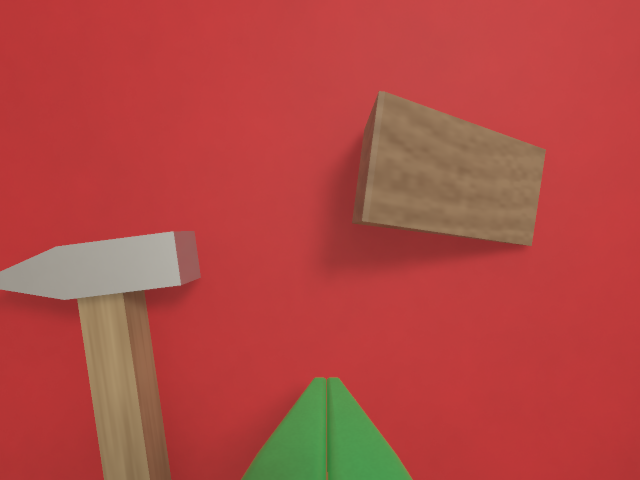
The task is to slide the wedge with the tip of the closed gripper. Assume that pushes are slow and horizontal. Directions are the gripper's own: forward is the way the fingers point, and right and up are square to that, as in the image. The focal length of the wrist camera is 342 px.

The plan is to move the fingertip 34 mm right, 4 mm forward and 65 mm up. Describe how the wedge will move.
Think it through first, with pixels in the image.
The push goes from [326, 387] to [417, 212].
In the image, it goes mostly up.
The center of mass is at [430, 179]. Projected to the push's height, it's at [439, 175].
The push's line passes through the center of mass.
Pushing up, through the center of mass, slides it with almost no turn.
Answer: It slides along with almost no turn.

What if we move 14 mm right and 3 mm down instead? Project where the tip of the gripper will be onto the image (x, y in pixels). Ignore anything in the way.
[364, 395]

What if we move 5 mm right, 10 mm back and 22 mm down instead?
[341, 462]
